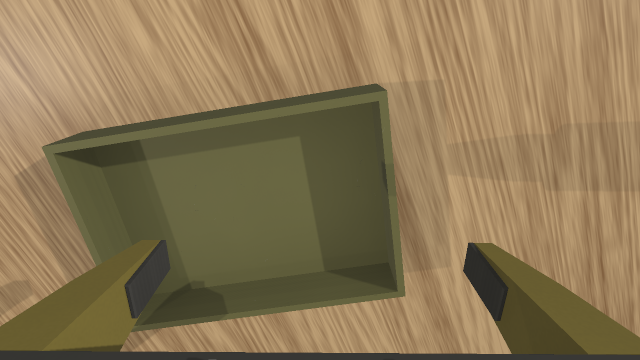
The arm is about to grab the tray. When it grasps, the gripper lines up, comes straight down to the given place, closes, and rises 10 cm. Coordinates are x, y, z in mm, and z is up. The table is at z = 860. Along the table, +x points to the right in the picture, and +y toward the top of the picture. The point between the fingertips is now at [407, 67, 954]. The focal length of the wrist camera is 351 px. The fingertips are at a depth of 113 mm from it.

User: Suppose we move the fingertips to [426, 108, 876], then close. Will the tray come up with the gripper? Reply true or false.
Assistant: false

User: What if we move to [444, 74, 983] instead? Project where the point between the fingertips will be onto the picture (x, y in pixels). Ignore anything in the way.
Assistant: [474, 297]

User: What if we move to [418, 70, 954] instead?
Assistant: [353, 246]

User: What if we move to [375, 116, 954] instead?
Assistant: [200, 98]

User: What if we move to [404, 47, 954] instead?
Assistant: [310, 305]
